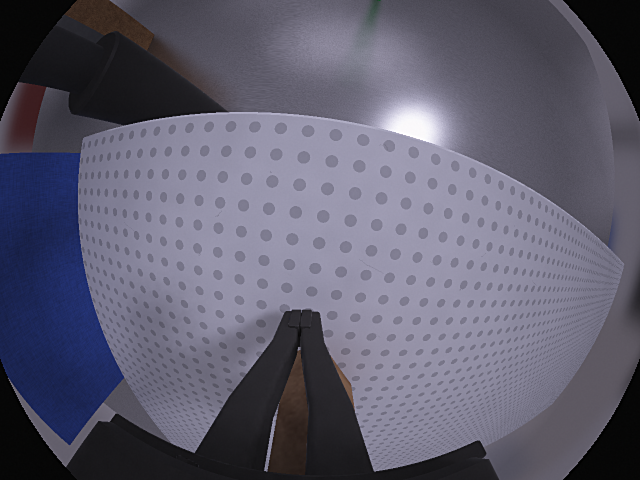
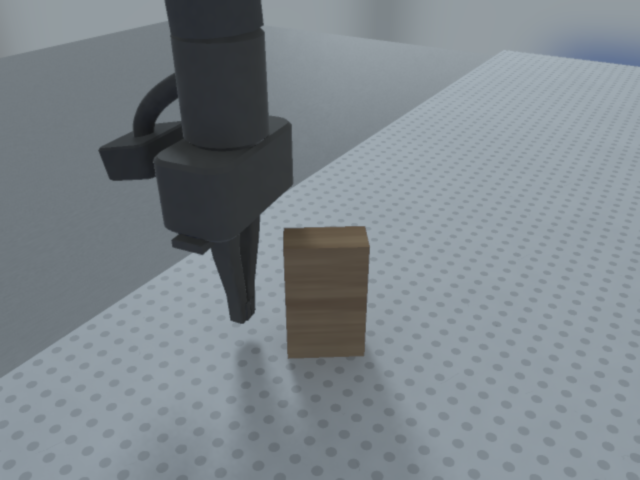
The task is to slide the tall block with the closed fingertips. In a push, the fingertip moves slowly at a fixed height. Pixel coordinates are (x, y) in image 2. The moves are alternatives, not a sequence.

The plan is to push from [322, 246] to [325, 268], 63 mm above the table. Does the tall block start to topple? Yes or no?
Yes

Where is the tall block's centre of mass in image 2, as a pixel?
[325, 294]

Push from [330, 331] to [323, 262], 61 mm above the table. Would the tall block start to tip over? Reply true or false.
true
